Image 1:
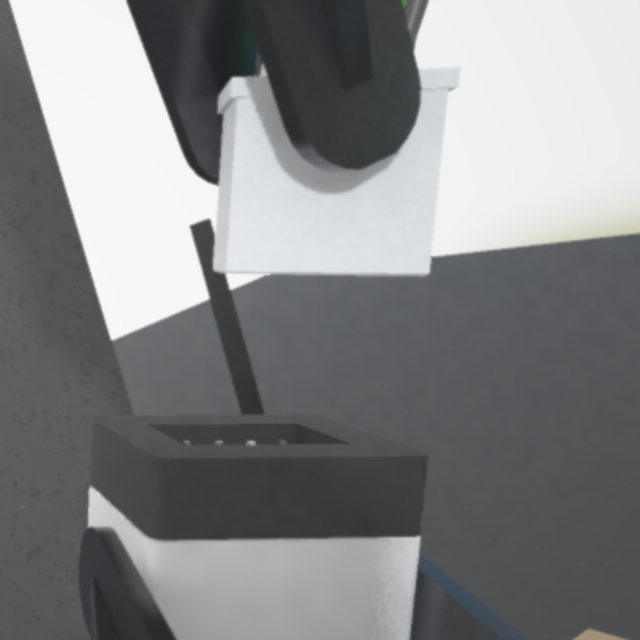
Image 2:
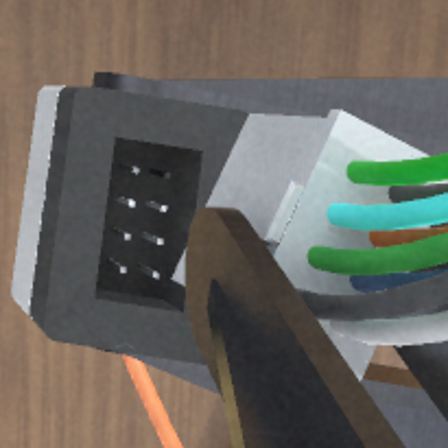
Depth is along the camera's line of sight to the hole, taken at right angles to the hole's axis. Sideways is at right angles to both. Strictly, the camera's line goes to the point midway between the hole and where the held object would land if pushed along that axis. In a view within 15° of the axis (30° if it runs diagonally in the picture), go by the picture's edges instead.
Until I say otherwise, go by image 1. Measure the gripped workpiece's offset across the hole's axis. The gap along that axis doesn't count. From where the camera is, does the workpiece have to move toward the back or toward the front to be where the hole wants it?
back
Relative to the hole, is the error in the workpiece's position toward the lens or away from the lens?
Toward the lens
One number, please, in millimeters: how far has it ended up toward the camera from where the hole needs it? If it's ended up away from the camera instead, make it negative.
+2 mm
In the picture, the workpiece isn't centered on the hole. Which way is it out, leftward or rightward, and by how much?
Rightward, 6 mm
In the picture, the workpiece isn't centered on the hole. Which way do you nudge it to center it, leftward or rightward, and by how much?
Leftward, 6 mm
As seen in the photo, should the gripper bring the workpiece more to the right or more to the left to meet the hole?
It should bring it more to the left.
